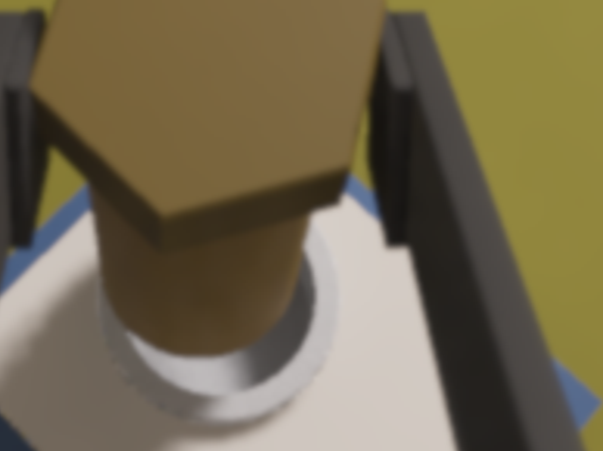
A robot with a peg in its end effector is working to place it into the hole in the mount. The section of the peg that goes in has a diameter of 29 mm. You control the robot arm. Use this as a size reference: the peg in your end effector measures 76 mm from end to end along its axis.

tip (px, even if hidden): (198, 261)
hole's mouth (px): (219, 292)
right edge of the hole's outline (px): (316, 292)
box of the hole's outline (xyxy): [122, 197, 316, 393]
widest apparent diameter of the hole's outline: 198 px
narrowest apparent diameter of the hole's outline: 194 px
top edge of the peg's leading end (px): (198, 177)
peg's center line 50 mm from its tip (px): (205, 134)
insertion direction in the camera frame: [-0.01, 0.49, 0.87]
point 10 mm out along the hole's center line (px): (220, 276)
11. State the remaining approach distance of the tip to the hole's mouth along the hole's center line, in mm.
Unclear when looking along the axis: probably 0 to 24 mm. A look from the side would settle it.
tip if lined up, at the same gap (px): (219, 279)
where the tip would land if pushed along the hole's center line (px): (198, 274)
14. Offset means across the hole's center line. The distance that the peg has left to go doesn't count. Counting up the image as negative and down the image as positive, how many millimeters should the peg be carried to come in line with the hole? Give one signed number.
+3 mm
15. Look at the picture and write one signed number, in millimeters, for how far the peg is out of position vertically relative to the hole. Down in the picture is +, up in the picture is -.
-3 mm
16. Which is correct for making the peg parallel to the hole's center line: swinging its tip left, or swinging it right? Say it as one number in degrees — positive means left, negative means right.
-1
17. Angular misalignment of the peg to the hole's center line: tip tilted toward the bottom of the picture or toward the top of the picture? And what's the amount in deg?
down, 3°
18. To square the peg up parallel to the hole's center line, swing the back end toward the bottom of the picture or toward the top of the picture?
down
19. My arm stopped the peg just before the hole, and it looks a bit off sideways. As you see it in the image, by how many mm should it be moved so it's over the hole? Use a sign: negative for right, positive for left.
-3 mm
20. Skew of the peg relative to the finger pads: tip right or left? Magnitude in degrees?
left, 1°
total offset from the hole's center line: 4 mm
